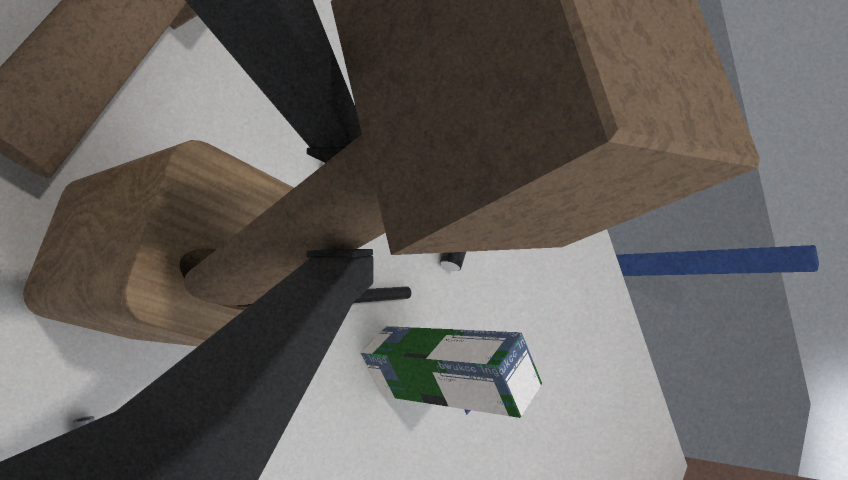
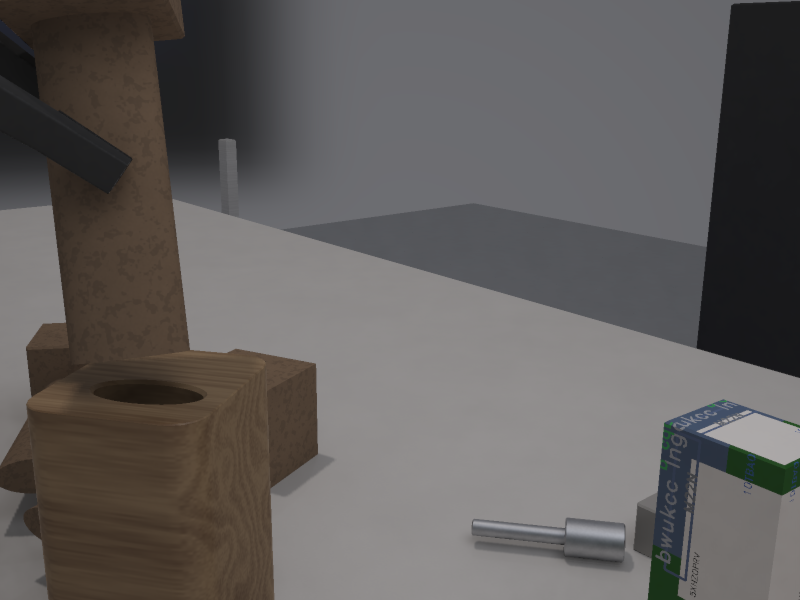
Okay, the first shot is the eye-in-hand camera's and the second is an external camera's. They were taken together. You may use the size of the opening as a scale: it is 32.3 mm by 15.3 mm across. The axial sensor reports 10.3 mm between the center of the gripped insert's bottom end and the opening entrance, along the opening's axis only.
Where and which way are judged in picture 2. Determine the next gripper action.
Swing the gripped insert's tail end 2° to the right and 17° nearer to the camera, pivoting on its tip. Turn it 20° clockwise, as seen from its tail end. Move the gripped insert 3.7 mm to the right. Then slide it straight in.
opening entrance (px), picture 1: [230, 278]
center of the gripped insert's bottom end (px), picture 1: [238, 280]
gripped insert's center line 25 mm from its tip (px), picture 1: [280, 252]
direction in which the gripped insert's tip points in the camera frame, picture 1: [-0.64, 0.33, 0.69]
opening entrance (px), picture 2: [147, 391]
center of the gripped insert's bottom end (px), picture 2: [131, 357]
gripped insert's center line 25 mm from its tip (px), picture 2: [120, 265]
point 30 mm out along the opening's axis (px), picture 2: [140, 285]
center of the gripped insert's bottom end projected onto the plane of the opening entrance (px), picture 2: [133, 393]
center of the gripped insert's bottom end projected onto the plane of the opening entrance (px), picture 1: [220, 281]
